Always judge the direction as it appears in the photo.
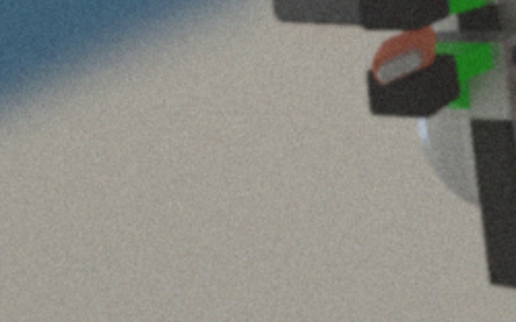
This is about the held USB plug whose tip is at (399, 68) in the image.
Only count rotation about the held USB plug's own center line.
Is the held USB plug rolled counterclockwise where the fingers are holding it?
Yes

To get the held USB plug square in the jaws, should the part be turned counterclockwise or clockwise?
Clockwise
